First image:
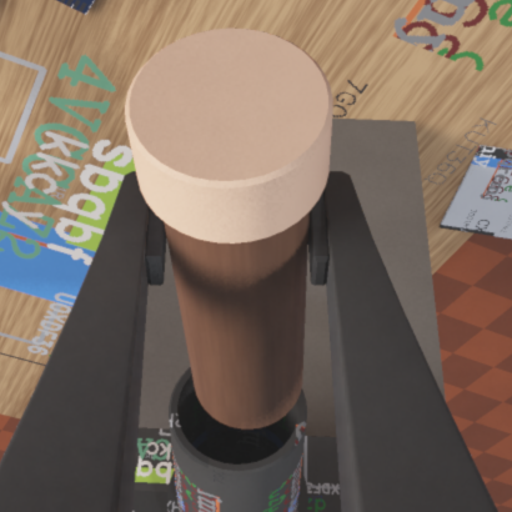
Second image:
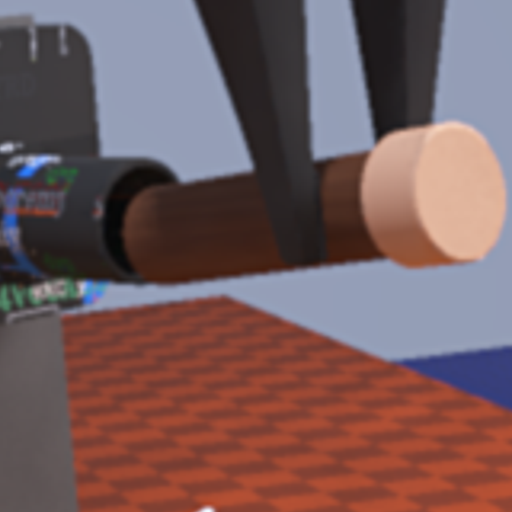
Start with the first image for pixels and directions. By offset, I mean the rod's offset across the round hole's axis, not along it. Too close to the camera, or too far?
Too far.

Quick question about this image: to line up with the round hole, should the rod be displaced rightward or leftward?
It should be displaced leftward.

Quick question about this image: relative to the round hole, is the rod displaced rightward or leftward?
It's displaced rightward.

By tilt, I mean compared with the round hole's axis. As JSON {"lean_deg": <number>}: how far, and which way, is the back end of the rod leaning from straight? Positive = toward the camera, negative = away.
{"lean_deg": 7.3}

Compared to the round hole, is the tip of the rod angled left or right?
Right.
